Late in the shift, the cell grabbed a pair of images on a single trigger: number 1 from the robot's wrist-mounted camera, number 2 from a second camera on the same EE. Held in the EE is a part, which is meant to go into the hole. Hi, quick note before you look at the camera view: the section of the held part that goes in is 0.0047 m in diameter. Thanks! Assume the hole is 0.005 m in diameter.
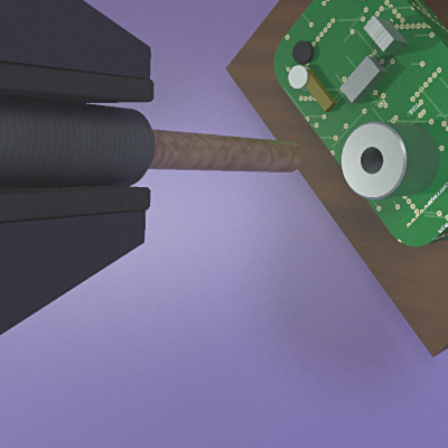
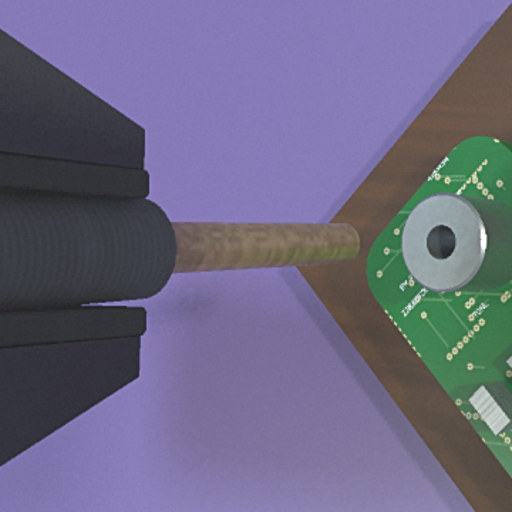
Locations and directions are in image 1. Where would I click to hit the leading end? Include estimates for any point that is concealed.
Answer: (290, 157)
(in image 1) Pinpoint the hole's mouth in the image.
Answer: (371, 160)
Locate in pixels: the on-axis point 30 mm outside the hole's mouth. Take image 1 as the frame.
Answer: (237, 162)
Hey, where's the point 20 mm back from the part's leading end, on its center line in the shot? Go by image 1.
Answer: (171, 150)
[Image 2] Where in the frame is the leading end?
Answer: (345, 243)
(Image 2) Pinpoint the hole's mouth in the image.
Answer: (441, 242)
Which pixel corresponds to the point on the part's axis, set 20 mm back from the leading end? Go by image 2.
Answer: (196, 247)
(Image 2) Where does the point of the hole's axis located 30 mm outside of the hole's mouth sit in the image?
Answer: (275, 234)
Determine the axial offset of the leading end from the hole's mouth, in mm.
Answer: 20
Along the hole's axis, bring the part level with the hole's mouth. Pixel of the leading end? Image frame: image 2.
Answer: (443, 246)
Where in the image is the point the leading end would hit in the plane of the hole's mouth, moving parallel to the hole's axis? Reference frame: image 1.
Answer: (370, 156)
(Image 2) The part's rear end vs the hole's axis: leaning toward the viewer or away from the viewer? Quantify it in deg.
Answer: 0 degrees
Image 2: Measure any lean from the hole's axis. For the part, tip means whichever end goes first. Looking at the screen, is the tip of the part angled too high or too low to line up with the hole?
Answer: Too high
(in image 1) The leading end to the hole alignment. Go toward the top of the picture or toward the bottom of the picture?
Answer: Down
